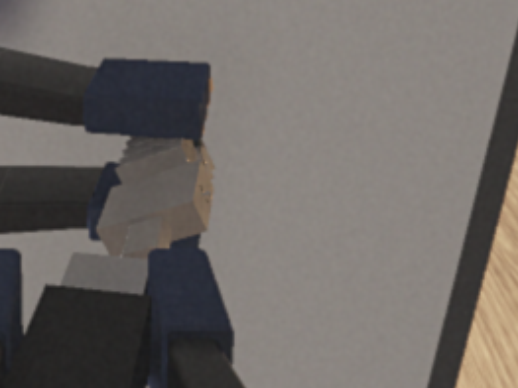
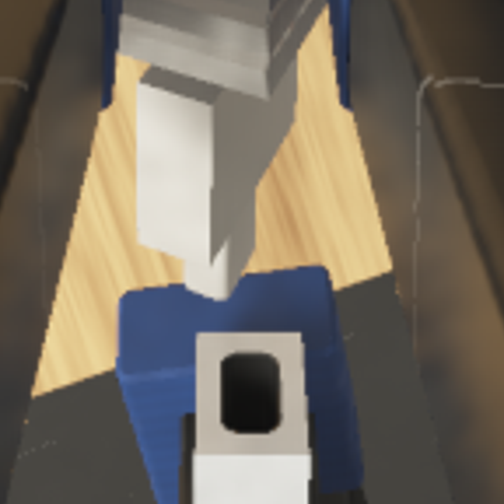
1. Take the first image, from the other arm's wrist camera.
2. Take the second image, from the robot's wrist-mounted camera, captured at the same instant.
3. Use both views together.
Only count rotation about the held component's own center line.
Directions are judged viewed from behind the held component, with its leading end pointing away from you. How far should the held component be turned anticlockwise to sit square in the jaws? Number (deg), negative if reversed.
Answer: +24

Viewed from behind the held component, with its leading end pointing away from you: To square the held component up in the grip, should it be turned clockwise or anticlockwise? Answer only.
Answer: anticlockwise

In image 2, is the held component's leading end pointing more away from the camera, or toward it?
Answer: away

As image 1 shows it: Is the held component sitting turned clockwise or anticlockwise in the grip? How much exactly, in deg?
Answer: 24° anticlockwise
